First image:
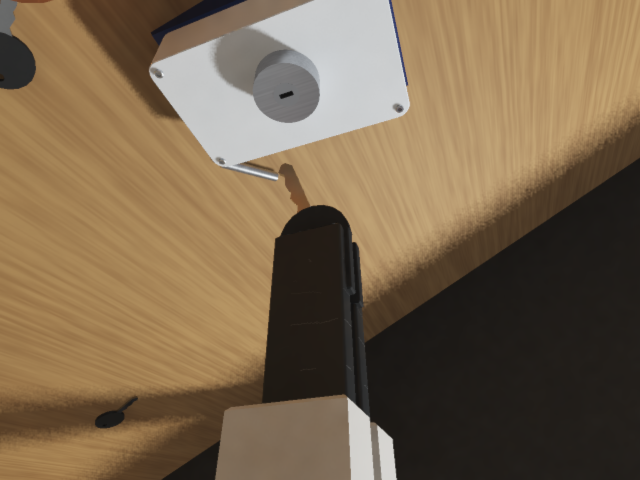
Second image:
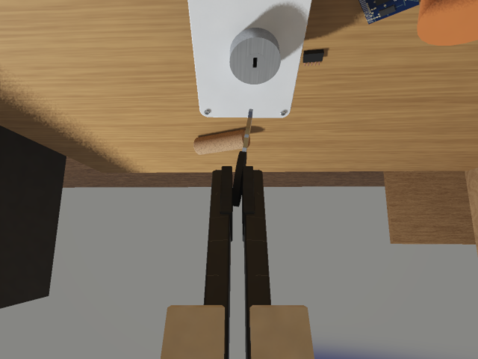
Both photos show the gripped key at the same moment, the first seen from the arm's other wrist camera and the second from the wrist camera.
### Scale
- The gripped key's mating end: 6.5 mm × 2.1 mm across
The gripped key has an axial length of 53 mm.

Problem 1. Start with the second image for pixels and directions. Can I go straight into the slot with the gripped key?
Not yet. Swing the gripped key's tail end 11 deg right and 16 deg to the near side, pivoting on its tip. Move the gripped key 4 mm right and 1 mm to the far side. Then slide it straight in.
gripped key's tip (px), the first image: [284, 165]
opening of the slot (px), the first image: [286, 94]
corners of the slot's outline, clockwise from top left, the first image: [278, 94], [292, 90], [294, 94], [280, 99]
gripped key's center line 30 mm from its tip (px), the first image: [307, 219]
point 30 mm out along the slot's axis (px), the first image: [283, 134]
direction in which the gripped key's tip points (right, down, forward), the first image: [-0.33, -0.78, 0.54]
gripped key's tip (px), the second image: [251, 110]
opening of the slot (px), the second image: [255, 62]
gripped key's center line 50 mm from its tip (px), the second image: [236, 200]
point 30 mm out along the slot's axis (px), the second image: [256, 92]
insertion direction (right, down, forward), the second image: [0.00, -0.79, 0.61]
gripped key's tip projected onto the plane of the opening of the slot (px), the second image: [249, 62]
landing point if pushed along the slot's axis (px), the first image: [288, 101]
